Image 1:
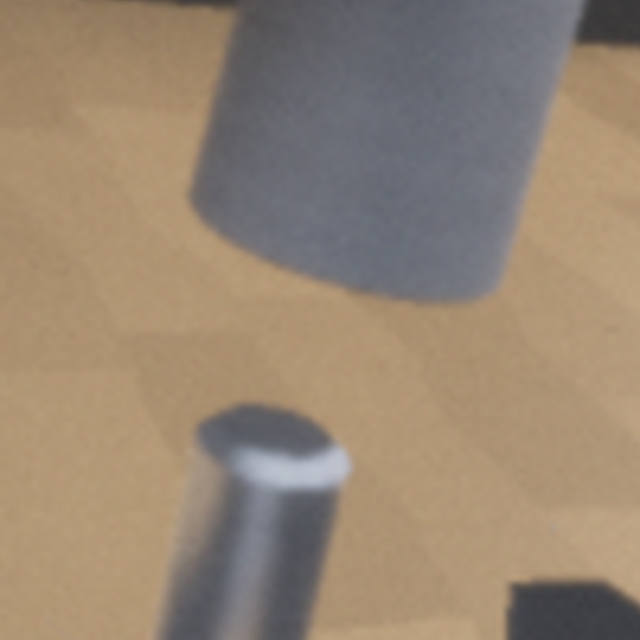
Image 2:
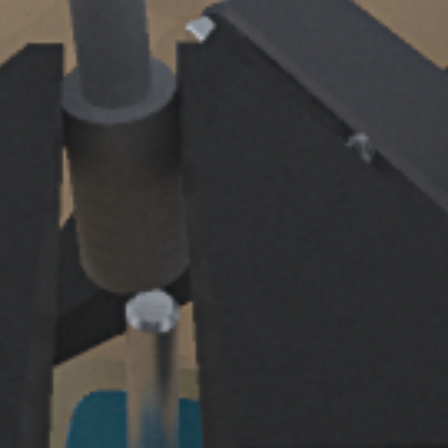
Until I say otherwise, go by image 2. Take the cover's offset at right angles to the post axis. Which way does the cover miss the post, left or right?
left
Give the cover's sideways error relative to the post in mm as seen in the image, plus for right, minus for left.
-2.0 mm
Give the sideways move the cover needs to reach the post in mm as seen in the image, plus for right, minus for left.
+2.0 mm
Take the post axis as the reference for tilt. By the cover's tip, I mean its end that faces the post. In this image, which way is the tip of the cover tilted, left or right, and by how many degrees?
Right, 5 degrees
